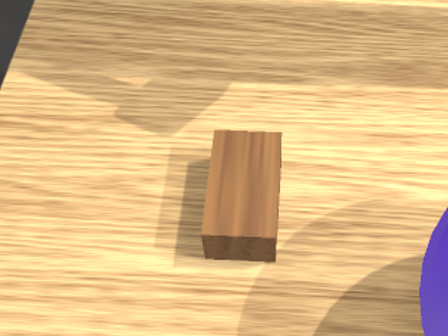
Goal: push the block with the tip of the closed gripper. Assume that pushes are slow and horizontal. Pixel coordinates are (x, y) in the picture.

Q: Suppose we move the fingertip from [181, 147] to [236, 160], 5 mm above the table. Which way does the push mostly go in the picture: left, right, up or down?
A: right

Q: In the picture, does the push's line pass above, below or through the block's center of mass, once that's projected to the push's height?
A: Above it

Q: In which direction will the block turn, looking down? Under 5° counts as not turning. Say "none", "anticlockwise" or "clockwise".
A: clockwise
